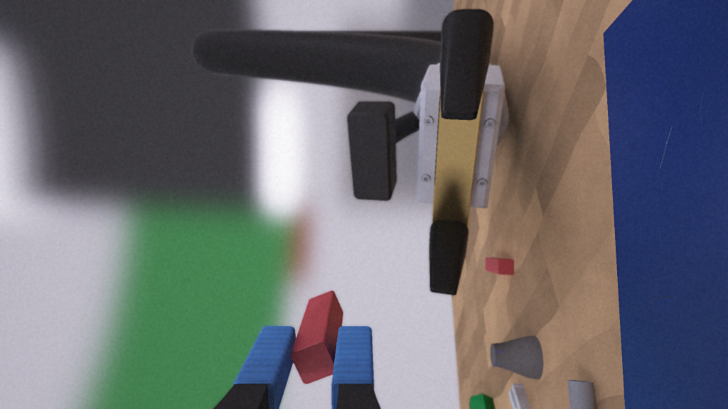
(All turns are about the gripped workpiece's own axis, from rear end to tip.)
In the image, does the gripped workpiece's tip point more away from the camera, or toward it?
Away

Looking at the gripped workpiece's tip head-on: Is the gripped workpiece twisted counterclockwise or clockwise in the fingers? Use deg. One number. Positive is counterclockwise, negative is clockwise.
-22

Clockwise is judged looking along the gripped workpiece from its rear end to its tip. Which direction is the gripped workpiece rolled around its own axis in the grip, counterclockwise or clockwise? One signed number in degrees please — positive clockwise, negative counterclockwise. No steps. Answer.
-22

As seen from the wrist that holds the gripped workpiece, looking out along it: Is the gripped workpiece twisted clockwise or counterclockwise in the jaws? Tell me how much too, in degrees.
Counterclockwise, 22°
